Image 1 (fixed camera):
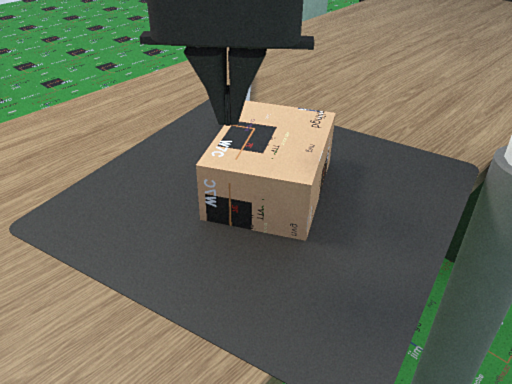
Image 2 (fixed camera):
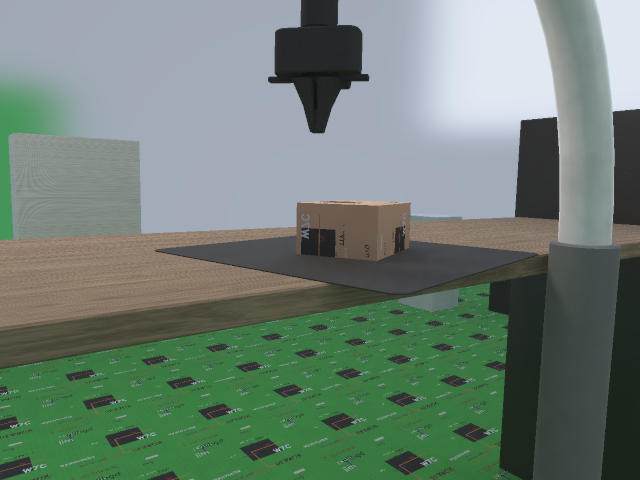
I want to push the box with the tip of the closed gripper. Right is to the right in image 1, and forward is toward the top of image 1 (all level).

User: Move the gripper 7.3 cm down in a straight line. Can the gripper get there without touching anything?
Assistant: Yes.
